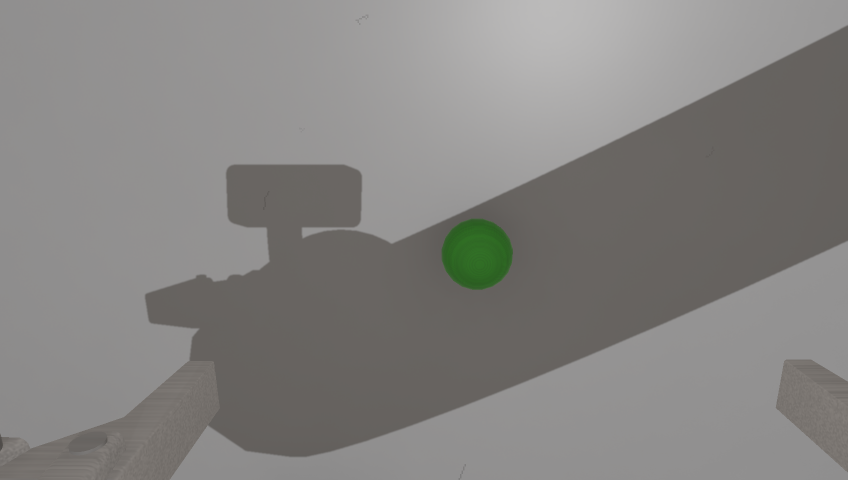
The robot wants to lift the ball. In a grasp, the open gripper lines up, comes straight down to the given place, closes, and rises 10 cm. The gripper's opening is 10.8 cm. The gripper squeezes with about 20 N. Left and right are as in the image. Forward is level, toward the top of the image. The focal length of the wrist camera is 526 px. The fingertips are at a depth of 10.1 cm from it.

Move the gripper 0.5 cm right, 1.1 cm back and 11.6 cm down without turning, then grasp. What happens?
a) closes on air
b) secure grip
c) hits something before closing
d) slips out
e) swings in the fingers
d

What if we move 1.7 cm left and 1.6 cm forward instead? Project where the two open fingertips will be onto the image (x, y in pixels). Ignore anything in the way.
(116, 311) and (699, 308)

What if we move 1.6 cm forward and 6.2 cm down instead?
(293, 229) and (656, 226)
